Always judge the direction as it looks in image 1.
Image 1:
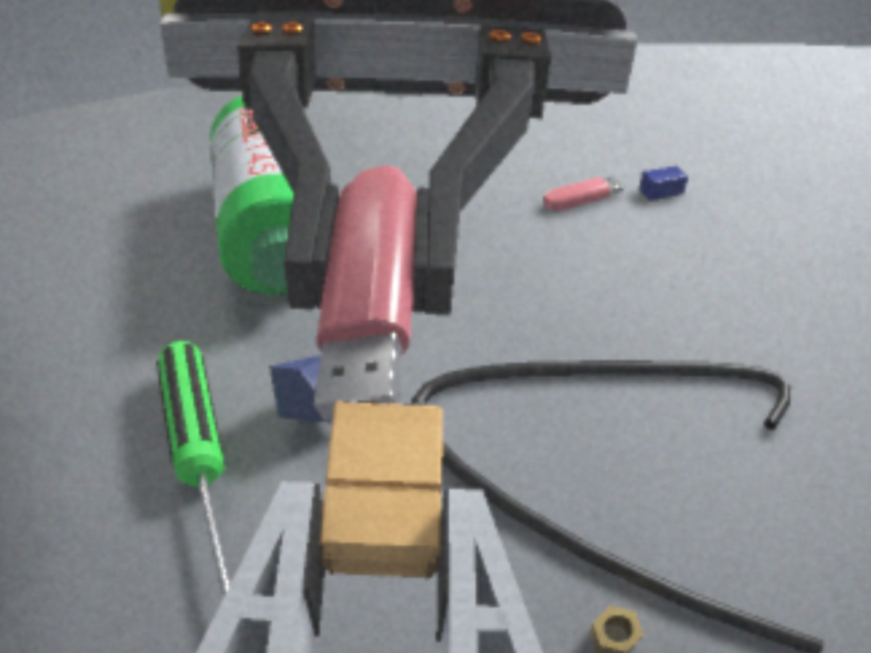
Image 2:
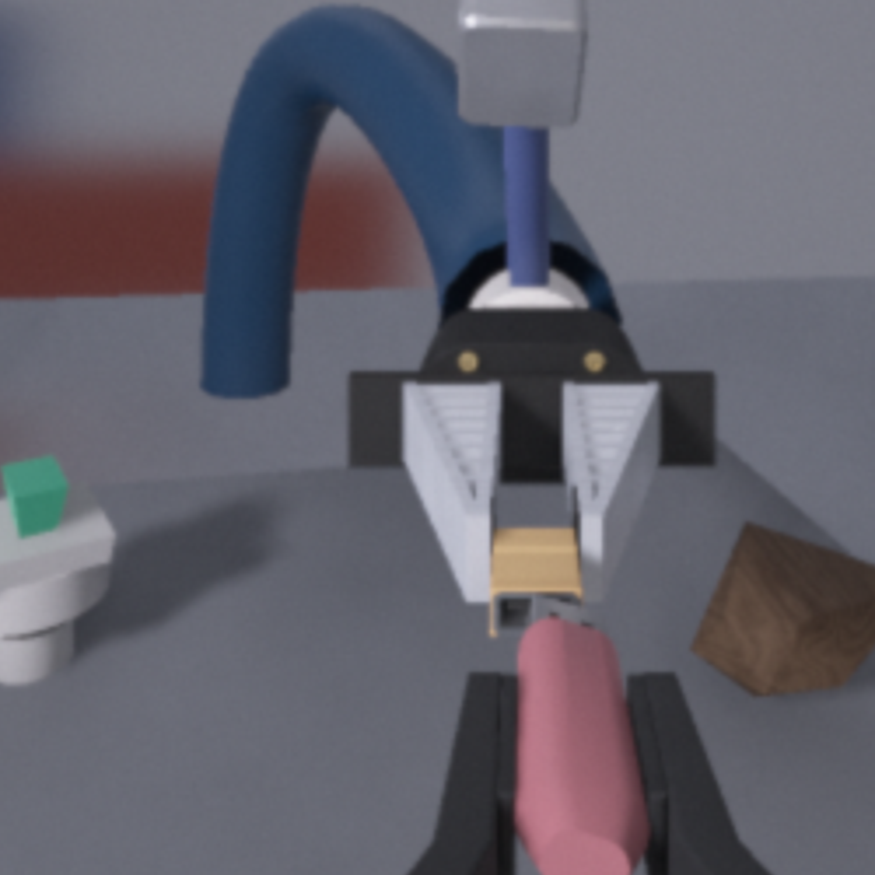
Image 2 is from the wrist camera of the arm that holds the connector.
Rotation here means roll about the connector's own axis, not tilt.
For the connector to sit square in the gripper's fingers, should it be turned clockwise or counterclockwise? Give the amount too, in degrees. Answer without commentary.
clockwise, 17°
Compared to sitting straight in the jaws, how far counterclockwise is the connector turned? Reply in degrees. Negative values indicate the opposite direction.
17
